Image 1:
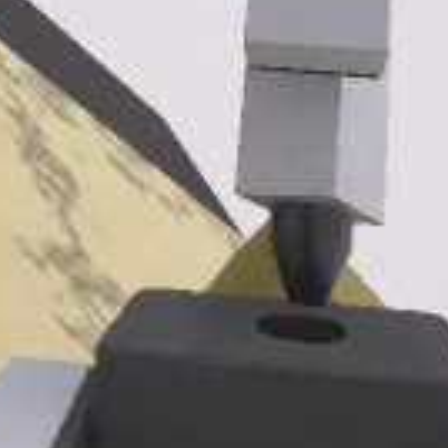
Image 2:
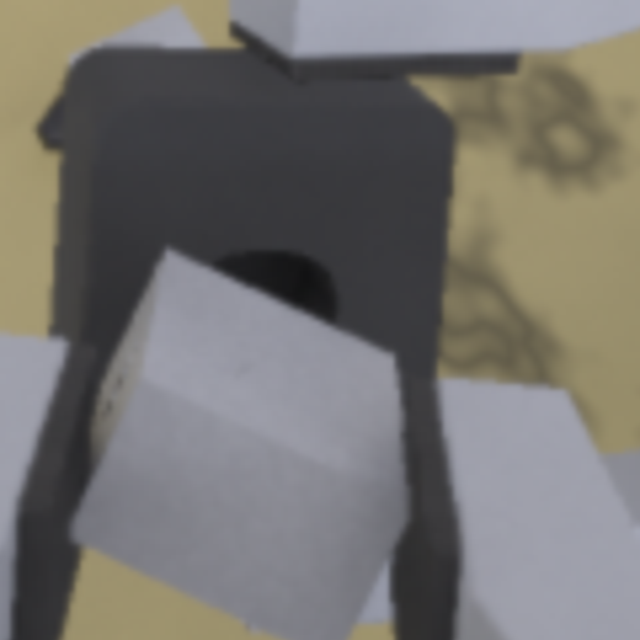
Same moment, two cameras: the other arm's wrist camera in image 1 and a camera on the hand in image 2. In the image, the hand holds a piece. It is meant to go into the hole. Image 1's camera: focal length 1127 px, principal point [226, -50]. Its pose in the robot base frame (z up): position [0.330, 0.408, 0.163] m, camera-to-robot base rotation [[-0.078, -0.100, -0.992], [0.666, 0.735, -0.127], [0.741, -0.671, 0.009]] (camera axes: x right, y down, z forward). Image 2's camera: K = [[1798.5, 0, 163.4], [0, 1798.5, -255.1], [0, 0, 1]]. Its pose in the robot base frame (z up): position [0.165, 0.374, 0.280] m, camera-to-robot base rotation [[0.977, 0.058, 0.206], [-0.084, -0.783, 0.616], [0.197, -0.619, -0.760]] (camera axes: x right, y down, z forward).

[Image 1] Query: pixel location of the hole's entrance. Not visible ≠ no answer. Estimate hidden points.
[301, 328]
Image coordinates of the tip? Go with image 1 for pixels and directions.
[306, 304]
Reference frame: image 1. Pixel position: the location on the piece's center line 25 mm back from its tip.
[320, 80]
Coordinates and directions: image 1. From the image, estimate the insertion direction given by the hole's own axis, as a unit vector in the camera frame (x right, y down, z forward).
[-0.07, 0.99, -0.09]
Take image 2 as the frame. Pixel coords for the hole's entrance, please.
[263, 309]
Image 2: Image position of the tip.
[250, 316]
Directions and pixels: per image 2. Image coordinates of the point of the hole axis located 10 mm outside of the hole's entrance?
[296, 362]
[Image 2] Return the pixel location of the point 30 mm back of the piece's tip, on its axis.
[239, 503]
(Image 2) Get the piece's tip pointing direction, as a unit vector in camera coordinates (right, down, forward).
[0.07, -0.08, 0.99]
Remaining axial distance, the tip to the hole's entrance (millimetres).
2.2 mm
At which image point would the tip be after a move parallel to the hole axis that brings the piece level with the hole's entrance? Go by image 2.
[244, 305]
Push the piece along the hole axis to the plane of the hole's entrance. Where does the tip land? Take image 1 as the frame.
[305, 324]
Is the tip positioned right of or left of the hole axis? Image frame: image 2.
Left
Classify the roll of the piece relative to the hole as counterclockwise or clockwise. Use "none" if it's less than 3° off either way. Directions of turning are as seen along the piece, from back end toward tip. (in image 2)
Clockwise
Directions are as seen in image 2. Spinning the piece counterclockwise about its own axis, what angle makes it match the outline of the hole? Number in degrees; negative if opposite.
21
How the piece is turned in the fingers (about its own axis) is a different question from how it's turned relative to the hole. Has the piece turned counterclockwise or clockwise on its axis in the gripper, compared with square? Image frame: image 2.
Clockwise
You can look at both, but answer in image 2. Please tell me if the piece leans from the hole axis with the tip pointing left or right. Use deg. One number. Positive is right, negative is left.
16
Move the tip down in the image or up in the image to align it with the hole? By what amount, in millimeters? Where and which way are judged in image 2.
Down, 0.5 mm
